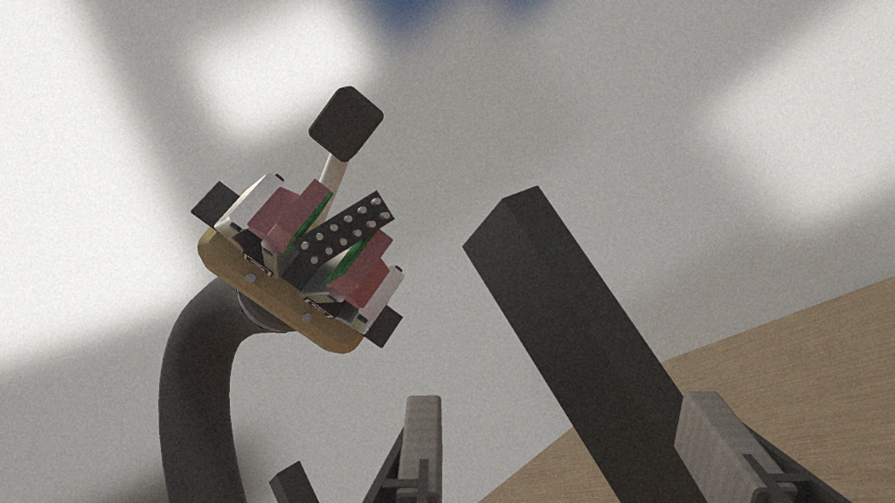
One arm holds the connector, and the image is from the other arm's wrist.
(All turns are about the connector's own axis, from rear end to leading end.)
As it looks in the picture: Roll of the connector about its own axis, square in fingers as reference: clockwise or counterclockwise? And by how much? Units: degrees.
clockwise, 20°
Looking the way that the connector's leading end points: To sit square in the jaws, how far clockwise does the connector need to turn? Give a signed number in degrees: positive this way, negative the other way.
20
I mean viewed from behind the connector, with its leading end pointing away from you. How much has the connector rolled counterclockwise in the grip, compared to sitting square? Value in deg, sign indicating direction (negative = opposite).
20
